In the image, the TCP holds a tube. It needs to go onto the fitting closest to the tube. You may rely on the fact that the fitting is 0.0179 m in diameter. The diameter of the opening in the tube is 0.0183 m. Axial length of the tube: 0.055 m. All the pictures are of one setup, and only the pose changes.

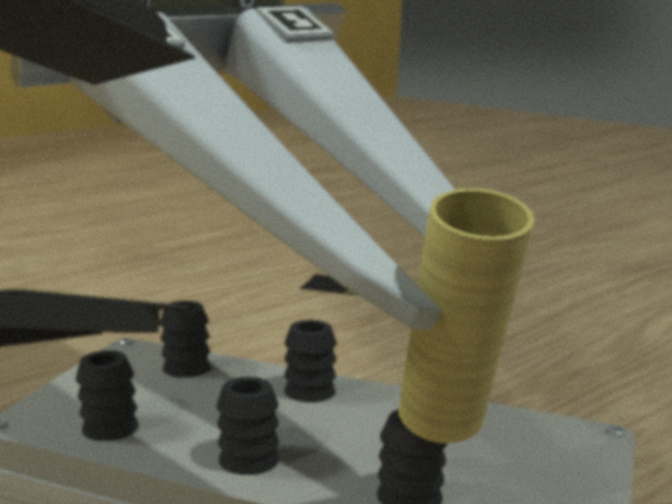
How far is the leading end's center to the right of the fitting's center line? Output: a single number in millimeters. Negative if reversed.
6.2
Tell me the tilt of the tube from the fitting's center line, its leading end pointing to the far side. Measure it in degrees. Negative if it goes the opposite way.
15
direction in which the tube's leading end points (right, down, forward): [-0.02, 0.77, 0.64]

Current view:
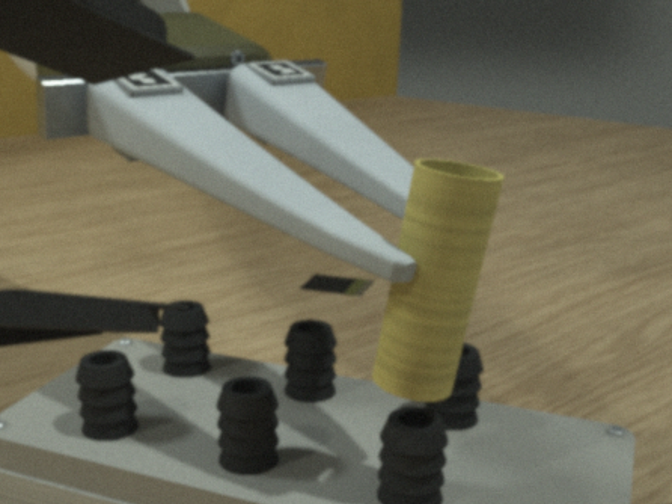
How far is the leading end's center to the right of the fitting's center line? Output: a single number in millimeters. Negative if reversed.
-1.6
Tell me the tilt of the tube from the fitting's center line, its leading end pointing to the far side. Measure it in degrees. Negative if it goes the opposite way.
-2
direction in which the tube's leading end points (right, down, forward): [-0.13, 0.90, 0.41]

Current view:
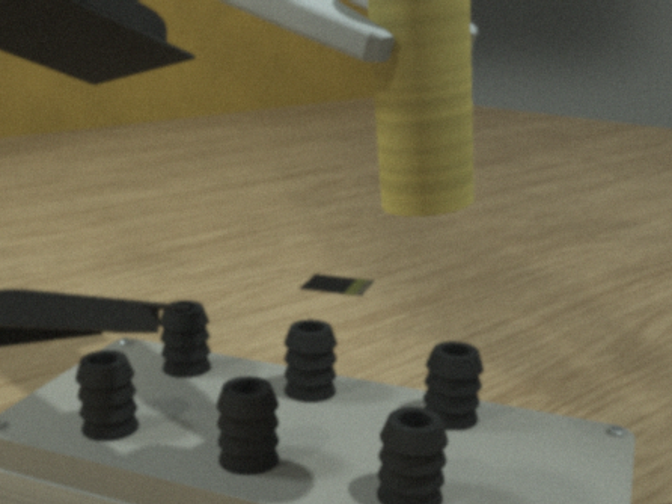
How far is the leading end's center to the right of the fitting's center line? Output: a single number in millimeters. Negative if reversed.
-0.7
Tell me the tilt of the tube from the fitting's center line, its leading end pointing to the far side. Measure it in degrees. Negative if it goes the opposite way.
2
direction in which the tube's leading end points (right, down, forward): [0.12, 0.90, 0.43]

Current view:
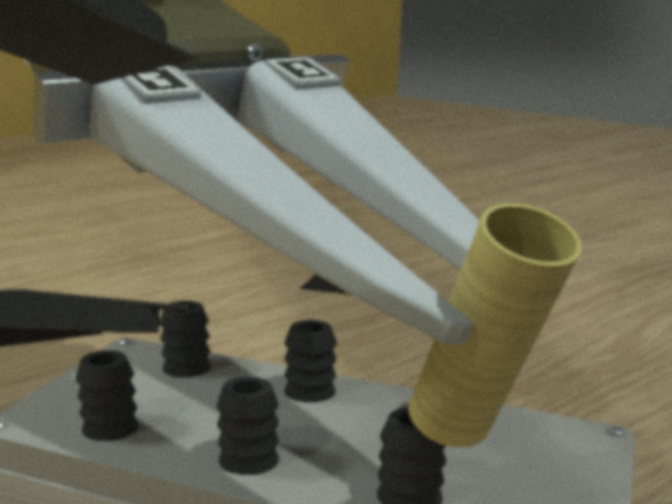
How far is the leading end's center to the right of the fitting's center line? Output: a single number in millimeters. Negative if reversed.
8.4
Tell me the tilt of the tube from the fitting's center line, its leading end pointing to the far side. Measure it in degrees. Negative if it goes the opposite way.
18
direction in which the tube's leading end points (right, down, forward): [-0.15, 0.71, 0.69]

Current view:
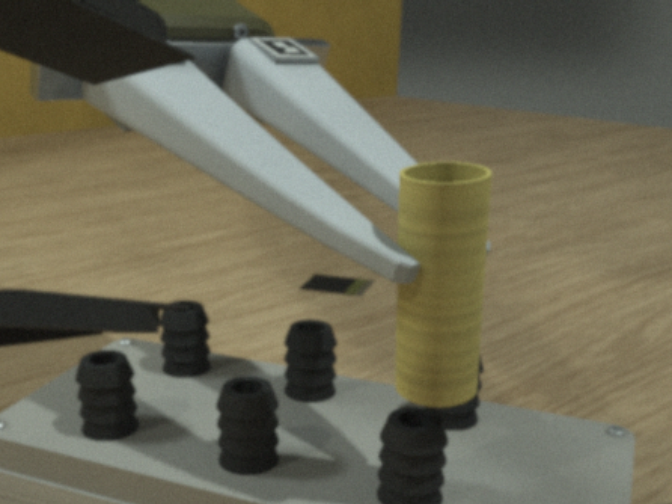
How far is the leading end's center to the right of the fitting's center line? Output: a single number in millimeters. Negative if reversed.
4.6
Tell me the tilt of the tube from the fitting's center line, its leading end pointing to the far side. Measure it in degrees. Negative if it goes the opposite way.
2
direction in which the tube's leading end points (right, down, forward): [0.04, 0.90, 0.44]

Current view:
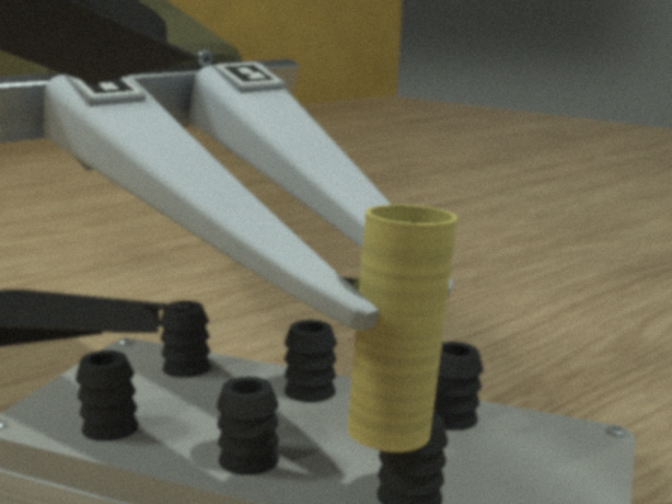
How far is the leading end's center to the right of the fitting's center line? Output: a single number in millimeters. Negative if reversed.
-6.5
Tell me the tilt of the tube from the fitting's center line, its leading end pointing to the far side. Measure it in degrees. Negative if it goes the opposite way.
-2
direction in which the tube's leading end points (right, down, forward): [-0.04, 0.92, 0.38]

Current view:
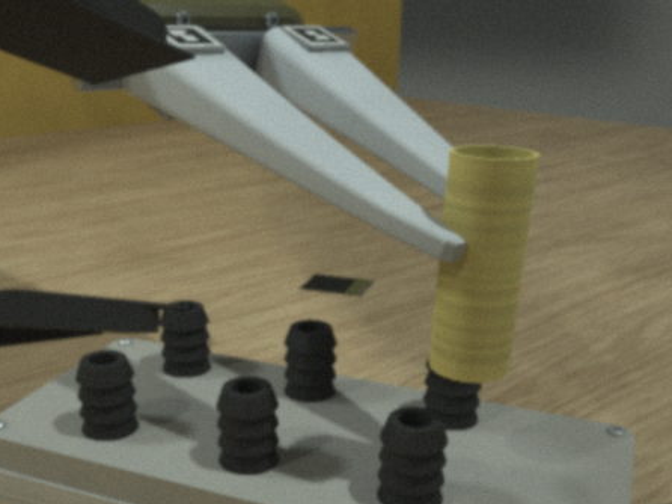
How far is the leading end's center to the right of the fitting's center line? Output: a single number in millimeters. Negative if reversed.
12.4
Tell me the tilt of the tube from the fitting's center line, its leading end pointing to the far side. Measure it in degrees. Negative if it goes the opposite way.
-1
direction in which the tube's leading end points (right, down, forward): [-0.02, 0.92, 0.40]

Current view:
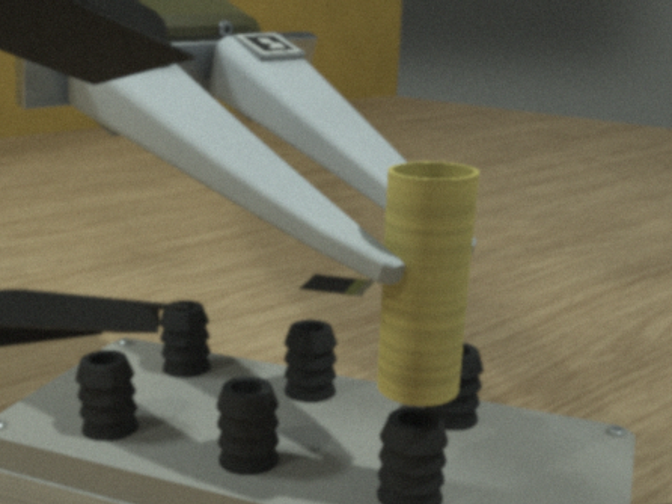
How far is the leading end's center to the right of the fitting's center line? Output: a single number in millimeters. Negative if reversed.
0.0
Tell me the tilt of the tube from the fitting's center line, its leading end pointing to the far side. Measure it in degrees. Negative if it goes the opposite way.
0
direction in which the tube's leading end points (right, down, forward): [0.00, 0.91, 0.41]
